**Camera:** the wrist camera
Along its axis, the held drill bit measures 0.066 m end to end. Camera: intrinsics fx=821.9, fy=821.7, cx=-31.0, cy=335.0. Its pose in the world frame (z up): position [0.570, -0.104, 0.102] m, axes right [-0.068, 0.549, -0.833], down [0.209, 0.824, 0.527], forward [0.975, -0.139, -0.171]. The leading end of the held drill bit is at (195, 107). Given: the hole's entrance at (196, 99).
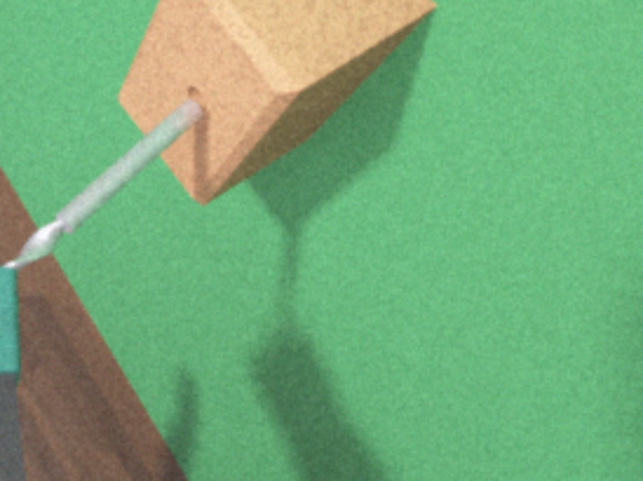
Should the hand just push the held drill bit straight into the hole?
Not yet. Swing the held drill bit's rear end 10° up in the image and 3° towards the camera, pivoting on its leading end. Move the held drill bit 1.0 mm up in the image and 0.8 mm away from the camera. Then push it straight in.

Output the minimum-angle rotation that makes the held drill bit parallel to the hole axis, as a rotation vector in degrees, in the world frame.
[9, -5, 0]

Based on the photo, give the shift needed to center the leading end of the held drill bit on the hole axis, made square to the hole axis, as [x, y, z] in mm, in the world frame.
[0.6, -1.2, 0.0]

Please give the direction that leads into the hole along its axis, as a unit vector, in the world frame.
[0.00, 0.00, -1.00]

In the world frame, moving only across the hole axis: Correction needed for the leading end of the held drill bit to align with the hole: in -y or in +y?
-y

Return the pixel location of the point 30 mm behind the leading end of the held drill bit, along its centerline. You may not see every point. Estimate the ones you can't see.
(61, 226)

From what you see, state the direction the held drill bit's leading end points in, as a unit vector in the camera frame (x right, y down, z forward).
[0.74, -0.66, 0.11]

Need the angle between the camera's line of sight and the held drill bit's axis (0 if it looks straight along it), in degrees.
62°

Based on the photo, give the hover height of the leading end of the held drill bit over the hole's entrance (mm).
1.3 mm

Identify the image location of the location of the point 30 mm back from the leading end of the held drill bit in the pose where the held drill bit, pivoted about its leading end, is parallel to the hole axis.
(45, 199)

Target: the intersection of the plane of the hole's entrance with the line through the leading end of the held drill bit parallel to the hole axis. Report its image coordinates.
(201, 103)

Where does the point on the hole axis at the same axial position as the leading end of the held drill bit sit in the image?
(189, 103)
